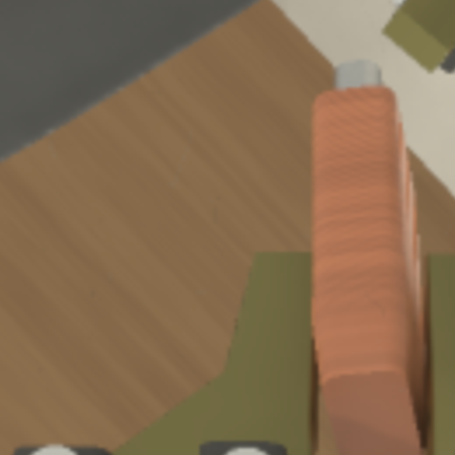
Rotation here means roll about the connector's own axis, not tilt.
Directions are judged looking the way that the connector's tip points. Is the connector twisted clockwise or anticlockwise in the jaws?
Anticlockwise

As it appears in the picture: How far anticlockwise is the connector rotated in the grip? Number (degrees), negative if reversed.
8

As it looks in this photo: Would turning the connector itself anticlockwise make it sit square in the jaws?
No

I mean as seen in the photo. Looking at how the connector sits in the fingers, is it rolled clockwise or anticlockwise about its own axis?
Anticlockwise
